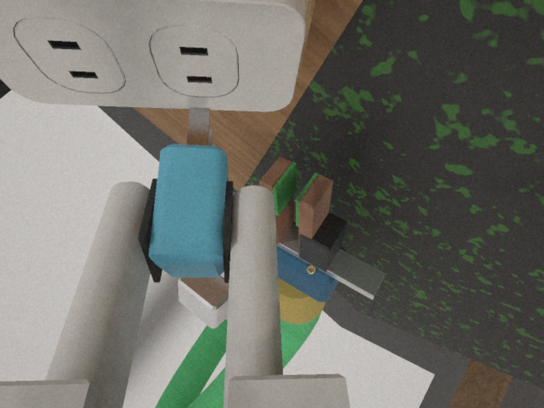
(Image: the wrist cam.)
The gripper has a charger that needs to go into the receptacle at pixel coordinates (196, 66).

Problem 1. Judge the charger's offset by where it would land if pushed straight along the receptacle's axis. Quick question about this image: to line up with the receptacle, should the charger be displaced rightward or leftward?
It should be displaced leftward.
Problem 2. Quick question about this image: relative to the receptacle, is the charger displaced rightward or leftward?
It's displaced rightward.
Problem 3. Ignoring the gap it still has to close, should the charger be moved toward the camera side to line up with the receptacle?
Yes
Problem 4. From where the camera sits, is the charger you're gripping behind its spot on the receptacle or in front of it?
Behind
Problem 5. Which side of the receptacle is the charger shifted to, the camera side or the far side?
The far side, 13.8 mm.
